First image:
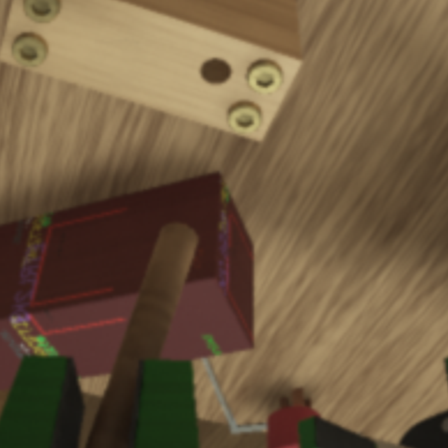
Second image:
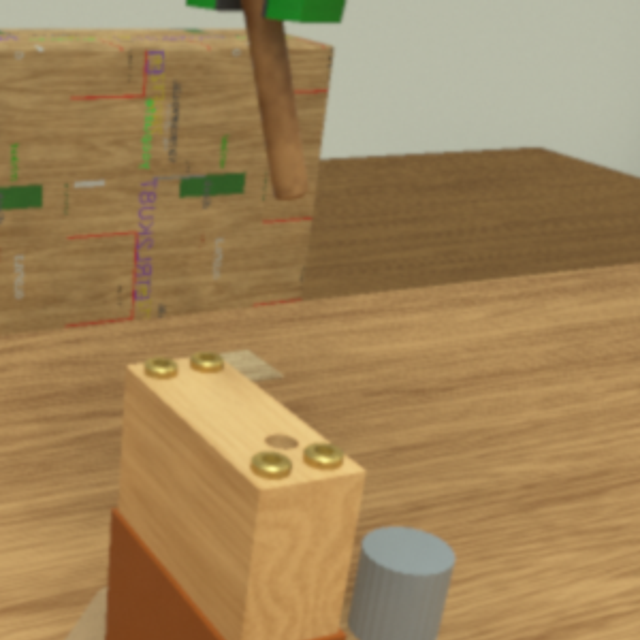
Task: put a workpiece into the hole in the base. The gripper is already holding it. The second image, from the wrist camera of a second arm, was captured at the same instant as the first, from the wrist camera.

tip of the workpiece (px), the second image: [291, 196]
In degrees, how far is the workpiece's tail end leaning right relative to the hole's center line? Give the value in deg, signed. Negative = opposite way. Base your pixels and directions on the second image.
-16
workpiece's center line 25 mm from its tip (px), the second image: [265, 29]
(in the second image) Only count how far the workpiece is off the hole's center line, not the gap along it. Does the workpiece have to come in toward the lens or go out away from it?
in
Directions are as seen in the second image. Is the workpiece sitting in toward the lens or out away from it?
out
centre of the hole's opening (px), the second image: [281, 441]
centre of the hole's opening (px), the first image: [215, 71]
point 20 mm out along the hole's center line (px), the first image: [211, 137]
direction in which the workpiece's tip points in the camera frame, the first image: [0.24, -0.73, 0.64]
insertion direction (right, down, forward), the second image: [-0.05, 0.87, 0.50]
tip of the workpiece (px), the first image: [180, 232]
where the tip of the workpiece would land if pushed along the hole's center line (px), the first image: [195, 73]
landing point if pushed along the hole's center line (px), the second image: [262, 435]
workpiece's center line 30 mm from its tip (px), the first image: [119, 413]
